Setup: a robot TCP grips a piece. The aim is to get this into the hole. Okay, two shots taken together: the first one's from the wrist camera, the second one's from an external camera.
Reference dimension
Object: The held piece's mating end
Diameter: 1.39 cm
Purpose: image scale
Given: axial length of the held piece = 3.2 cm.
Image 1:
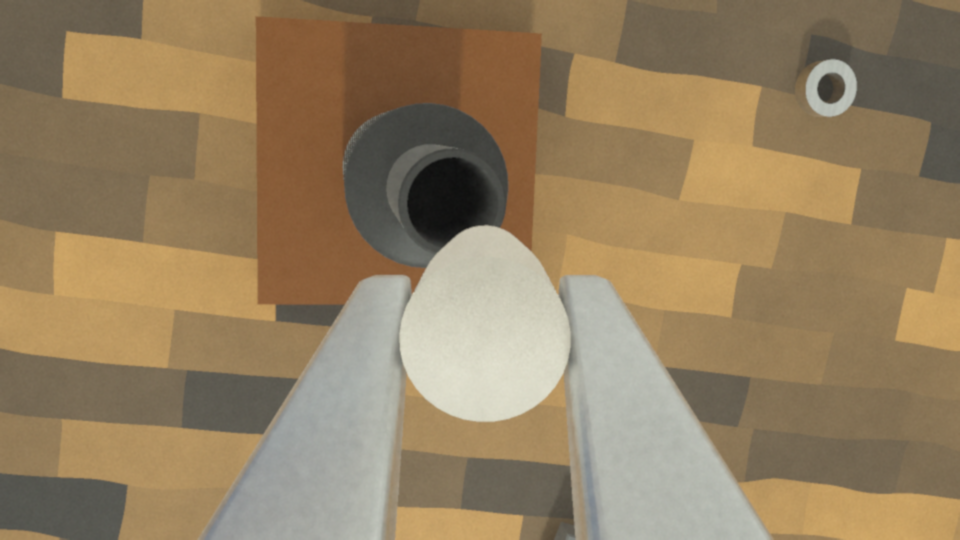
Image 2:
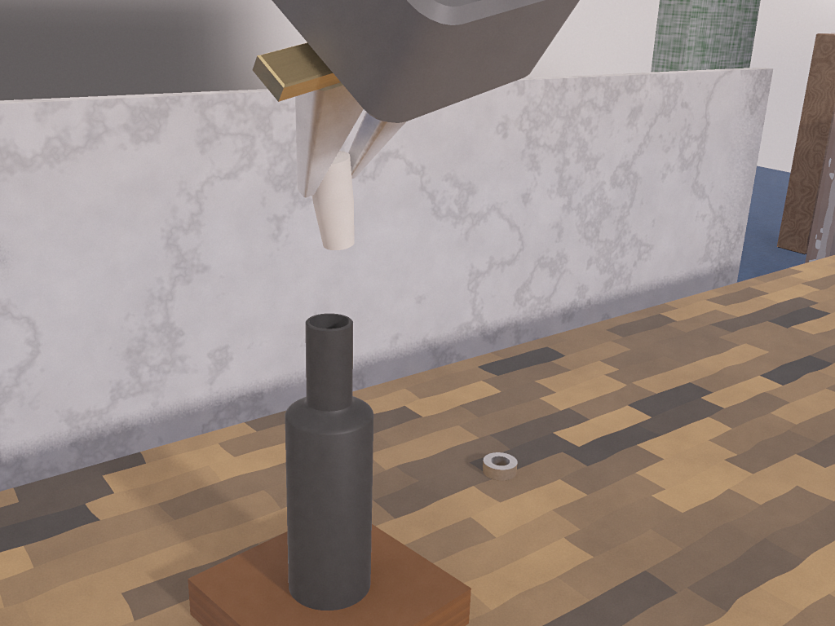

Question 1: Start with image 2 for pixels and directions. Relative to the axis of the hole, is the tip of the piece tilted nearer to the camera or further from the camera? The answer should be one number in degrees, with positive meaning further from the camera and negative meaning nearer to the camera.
7.6
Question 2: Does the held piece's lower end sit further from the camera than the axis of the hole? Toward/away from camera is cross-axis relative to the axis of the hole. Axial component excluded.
no
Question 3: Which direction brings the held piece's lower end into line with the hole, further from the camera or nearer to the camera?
further
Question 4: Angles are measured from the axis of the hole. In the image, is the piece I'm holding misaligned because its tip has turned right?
Yes
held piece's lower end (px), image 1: [484, 269]
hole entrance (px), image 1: [453, 203]
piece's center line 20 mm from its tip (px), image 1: [485, 308]
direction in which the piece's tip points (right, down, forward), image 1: [0.00, -0.18, 0.98]
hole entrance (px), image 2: [329, 321]
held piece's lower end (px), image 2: [338, 243]
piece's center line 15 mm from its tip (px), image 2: [333, 203]
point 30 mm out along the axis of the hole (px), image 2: [329, 242]
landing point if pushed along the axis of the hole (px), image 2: [338, 325]
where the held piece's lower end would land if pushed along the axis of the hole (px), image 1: [451, 237]
